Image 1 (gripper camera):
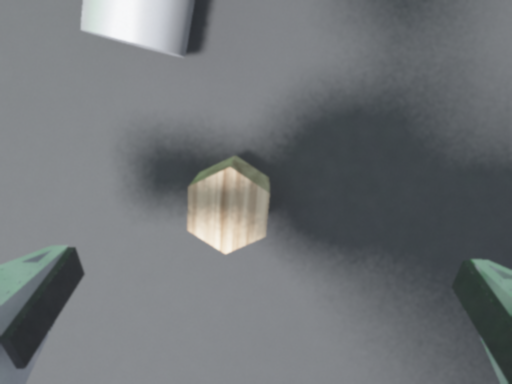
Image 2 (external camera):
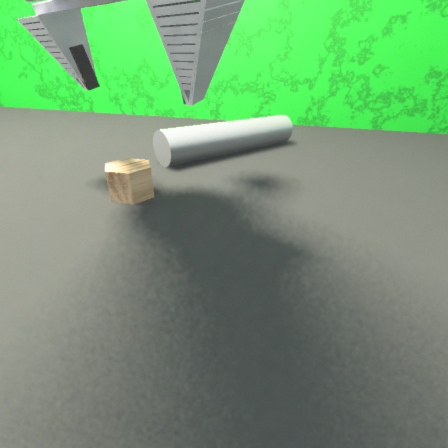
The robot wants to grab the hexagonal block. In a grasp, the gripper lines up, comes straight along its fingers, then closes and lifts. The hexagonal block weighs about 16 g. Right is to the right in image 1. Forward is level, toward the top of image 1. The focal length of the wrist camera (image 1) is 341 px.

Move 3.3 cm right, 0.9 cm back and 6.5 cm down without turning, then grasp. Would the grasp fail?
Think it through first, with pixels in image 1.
Open fingertips: (225, 212) and (449, 219)
Their height above the table: 1.5 cm
Way in: a finger hits the hexagonal block at (217, 237).
Answer: Yes.
